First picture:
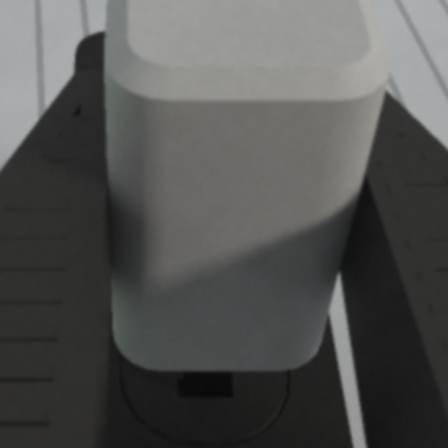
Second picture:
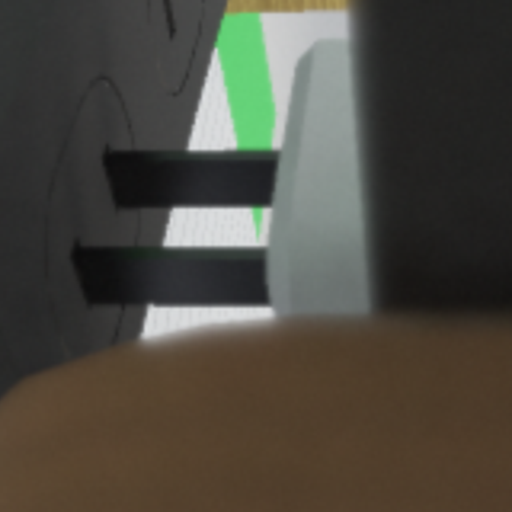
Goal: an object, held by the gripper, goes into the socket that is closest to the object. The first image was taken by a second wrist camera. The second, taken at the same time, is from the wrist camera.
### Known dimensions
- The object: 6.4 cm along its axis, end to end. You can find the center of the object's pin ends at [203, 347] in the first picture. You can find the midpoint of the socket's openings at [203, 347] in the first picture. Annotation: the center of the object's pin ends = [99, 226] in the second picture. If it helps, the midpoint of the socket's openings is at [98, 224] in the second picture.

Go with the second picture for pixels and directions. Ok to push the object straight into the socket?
Yes. It's lined up and straight, so guide it straight in.
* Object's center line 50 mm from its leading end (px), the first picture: [228, 79]
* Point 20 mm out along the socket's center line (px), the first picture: [211, 259]
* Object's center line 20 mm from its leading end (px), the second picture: [308, 225]
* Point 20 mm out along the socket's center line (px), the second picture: [307, 224]
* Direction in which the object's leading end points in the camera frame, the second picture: [-1.00, 0.01, 0.00]
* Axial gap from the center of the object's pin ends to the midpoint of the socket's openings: 0.2 mm
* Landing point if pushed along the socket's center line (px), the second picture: [98, 226]
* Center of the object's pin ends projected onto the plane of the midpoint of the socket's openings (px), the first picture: [203, 348]
